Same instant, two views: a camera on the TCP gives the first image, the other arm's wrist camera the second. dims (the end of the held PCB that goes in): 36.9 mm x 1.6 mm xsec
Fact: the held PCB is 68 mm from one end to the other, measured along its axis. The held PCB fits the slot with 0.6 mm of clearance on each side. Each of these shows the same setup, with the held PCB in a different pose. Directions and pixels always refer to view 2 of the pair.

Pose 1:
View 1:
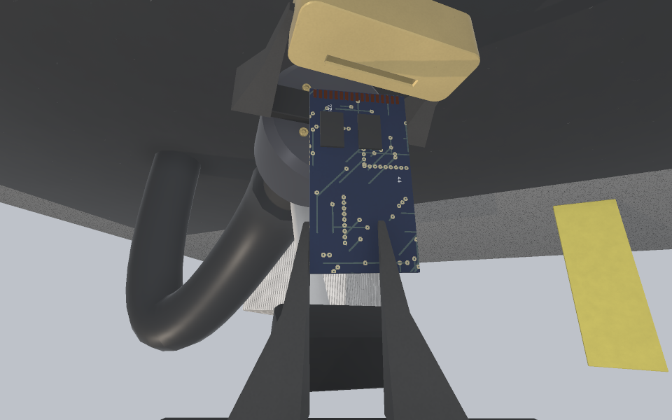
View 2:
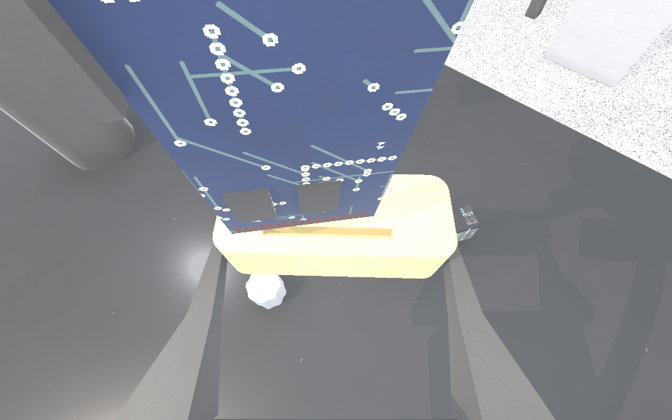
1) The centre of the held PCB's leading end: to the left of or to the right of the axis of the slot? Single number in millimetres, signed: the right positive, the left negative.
-6.2

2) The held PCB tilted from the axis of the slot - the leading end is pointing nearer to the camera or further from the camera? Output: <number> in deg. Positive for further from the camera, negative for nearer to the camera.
6

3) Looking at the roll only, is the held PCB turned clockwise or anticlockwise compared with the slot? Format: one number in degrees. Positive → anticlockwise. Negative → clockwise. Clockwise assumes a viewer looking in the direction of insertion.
10

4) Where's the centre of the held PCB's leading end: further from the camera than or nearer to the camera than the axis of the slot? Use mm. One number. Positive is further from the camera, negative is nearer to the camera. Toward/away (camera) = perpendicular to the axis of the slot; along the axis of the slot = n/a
-1.4

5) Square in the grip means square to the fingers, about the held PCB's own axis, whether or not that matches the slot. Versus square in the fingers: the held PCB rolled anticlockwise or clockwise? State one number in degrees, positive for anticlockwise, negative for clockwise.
-11

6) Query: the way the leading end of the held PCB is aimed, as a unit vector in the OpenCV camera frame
[-0.05, 0.39, 0.92]

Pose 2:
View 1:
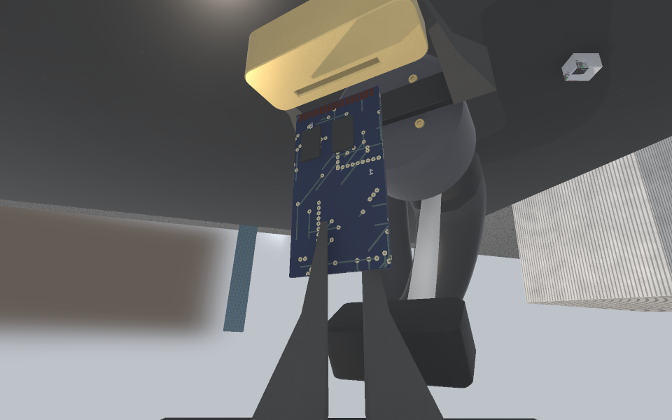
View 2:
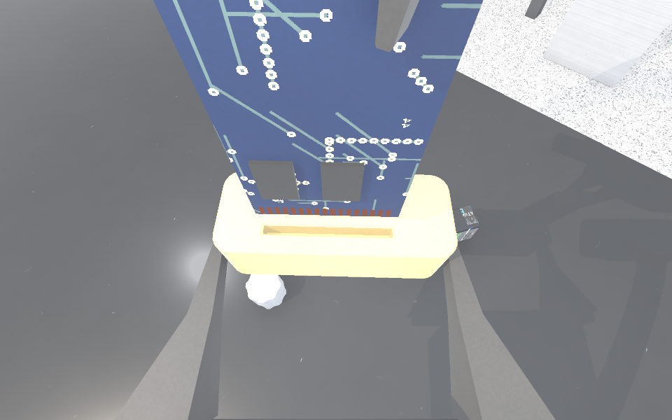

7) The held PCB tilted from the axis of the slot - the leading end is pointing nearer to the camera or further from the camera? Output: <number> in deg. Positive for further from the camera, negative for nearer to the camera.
0

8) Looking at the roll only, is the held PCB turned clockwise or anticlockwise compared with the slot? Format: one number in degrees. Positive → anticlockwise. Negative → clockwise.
0

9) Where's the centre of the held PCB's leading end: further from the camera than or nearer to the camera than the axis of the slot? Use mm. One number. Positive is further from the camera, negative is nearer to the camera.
-0.3

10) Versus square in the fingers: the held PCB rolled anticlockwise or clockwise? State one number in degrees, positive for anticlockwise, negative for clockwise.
27

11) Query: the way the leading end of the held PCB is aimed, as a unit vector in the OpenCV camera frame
[0.00, 0.48, 0.88]

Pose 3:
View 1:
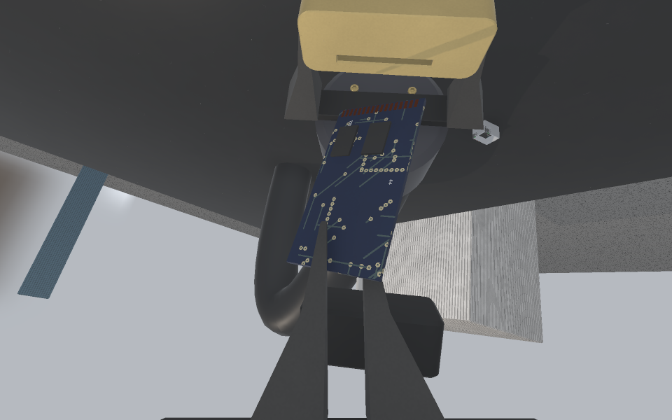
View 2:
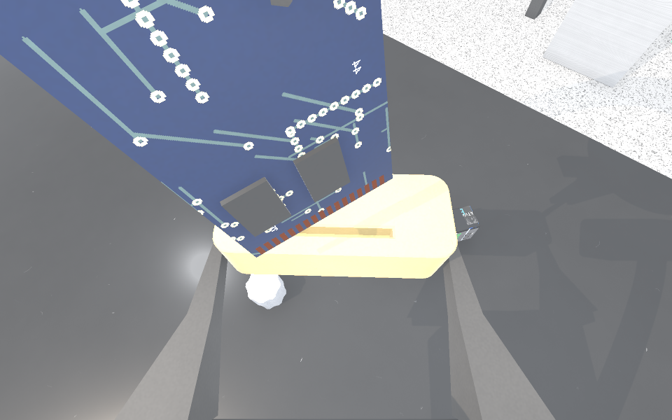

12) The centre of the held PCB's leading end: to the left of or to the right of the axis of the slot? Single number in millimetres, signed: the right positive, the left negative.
-0.7

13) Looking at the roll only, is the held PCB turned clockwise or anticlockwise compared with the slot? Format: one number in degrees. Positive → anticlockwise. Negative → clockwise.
30

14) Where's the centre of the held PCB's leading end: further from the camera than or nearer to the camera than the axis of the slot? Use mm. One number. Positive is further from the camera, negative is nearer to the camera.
-4.2

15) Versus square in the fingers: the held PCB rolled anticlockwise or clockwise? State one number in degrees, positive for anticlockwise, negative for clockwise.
30

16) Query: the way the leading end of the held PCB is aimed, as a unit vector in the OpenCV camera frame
[0.19, 0.46, 0.87]
